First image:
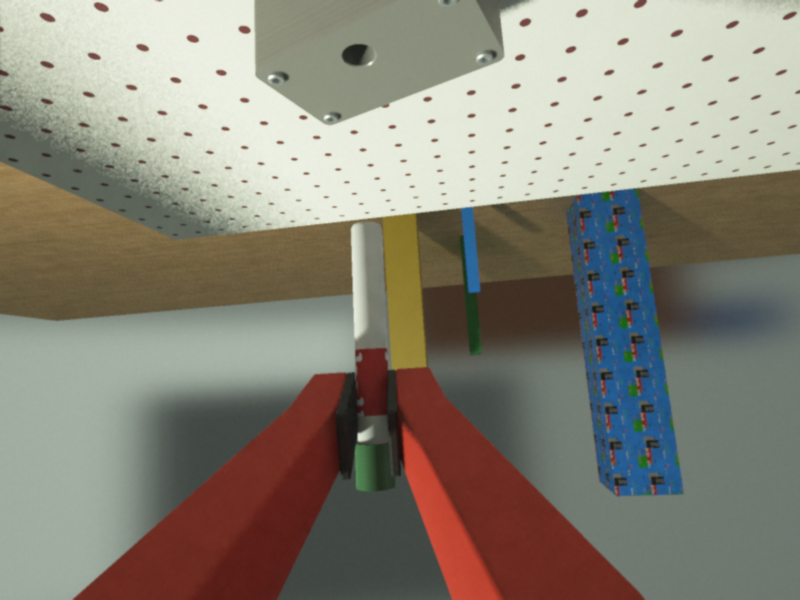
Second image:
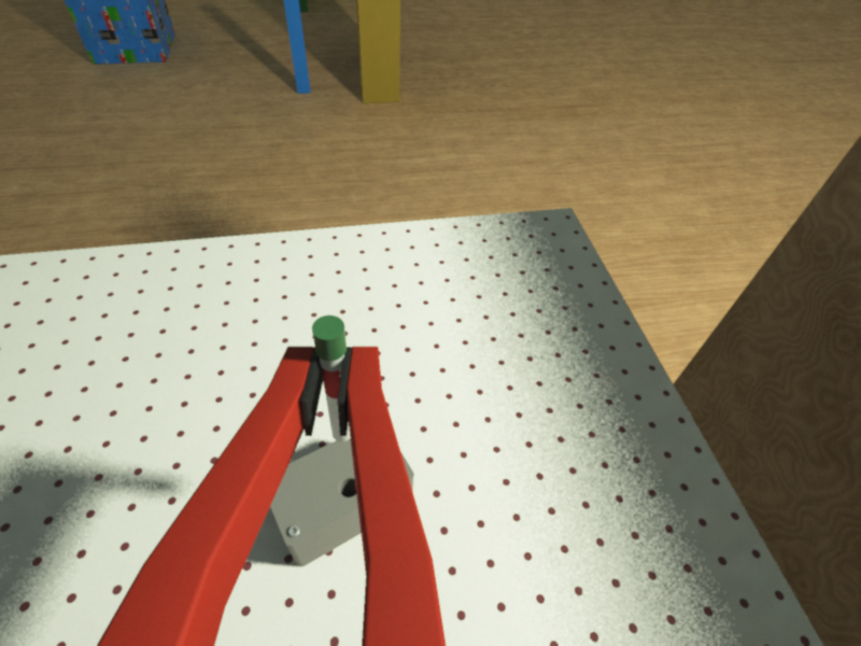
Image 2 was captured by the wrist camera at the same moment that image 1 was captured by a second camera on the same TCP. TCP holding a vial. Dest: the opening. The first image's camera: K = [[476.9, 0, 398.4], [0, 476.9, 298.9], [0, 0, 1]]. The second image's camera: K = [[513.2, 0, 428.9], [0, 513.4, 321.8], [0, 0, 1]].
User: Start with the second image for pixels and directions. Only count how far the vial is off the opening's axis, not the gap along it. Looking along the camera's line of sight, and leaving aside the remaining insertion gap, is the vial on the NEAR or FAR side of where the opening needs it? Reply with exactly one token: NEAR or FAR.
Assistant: FAR
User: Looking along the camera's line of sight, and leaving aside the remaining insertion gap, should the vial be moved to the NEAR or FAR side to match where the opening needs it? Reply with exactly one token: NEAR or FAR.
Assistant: NEAR
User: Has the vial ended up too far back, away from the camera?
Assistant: Yes
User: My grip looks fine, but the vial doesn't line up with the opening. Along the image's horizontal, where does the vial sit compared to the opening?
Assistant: To the right of it.
